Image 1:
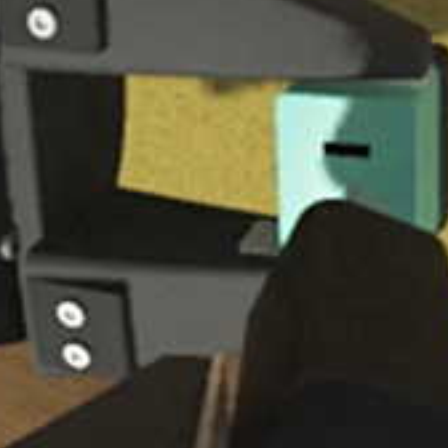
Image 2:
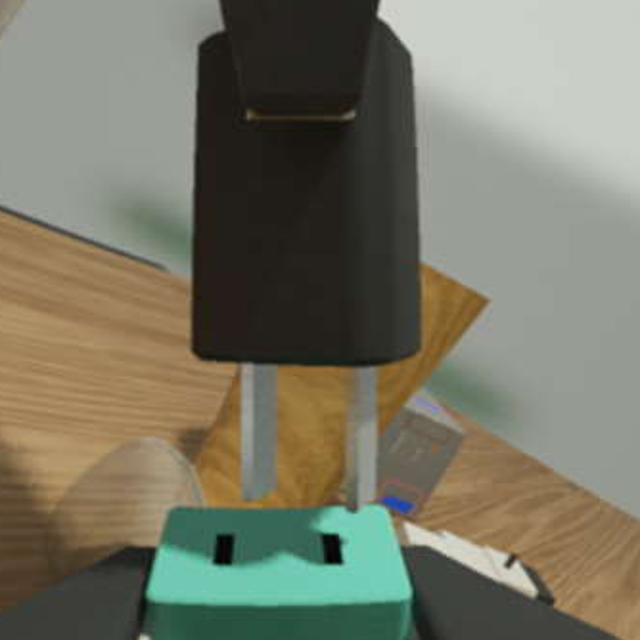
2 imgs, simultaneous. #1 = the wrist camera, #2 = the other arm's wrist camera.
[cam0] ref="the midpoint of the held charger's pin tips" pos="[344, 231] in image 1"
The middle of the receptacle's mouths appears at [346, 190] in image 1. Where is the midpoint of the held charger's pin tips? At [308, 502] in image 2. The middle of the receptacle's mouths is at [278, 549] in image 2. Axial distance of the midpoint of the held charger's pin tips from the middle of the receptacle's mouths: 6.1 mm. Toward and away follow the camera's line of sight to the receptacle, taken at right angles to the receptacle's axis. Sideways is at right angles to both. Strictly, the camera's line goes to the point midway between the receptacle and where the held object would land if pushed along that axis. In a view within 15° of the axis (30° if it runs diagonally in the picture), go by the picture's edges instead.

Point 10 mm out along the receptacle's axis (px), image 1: [328, 219]
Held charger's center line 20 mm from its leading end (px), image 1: [347, 302]
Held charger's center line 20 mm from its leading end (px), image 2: [309, 334]
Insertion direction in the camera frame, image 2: [0.00, 1.00, 0.05]
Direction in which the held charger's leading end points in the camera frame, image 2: [0.00, 0.98, -0.21]
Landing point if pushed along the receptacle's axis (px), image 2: [307, 544]
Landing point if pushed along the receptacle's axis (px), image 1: [355, 213]
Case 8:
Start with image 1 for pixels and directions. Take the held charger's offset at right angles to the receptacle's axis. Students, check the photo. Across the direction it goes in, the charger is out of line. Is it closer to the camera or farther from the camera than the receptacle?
Farther
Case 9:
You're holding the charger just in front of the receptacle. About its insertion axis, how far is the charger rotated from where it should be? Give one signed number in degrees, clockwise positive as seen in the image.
+25.3°
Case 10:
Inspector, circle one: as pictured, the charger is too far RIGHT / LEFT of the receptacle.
Right
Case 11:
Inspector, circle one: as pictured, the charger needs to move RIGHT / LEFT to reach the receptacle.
Left
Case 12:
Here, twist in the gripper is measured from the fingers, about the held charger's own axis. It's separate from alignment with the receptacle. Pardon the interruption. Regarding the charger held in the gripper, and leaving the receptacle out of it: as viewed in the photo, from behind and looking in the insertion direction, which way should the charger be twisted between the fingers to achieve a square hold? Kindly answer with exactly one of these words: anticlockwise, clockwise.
anticlockwise
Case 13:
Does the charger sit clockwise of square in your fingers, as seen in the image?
Yes
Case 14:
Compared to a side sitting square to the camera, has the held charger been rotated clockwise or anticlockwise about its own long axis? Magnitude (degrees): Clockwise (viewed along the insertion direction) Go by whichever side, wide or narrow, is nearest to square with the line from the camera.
Clockwise, 26.0 degrees
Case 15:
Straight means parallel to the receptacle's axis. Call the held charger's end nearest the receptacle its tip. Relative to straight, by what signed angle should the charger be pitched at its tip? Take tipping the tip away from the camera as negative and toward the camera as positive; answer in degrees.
+7.1°
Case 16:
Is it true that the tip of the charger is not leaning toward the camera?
Yes
